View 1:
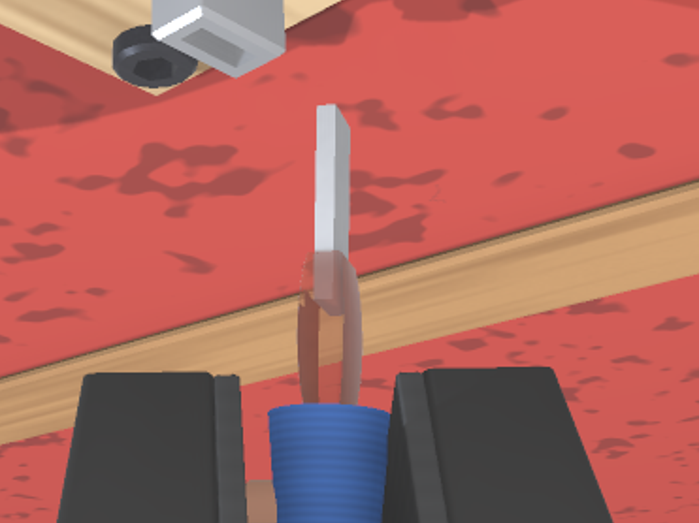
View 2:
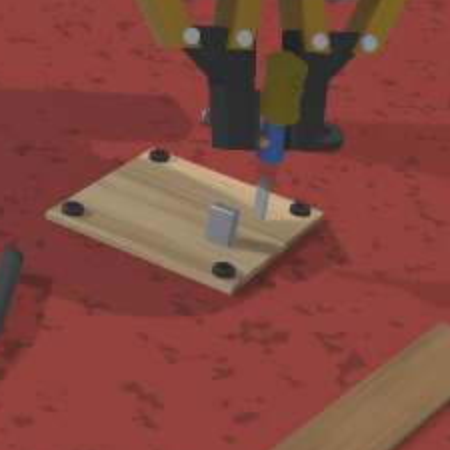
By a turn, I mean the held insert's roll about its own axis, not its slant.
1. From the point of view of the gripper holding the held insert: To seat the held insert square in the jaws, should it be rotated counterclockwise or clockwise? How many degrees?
clockwise, 18 degrees
